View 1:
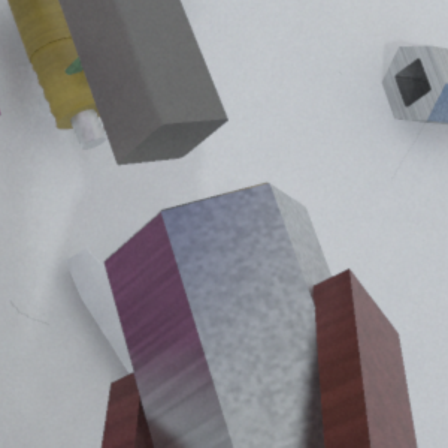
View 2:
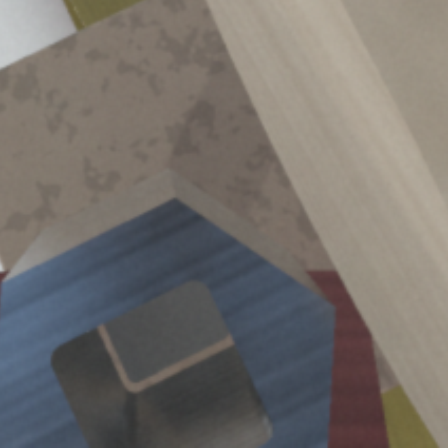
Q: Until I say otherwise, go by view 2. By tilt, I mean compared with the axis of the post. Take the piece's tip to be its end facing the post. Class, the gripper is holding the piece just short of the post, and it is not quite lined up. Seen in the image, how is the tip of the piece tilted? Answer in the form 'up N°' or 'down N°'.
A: up 6°
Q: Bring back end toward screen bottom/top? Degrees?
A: Toward screen top, 6°
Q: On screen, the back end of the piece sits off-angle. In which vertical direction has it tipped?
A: Down
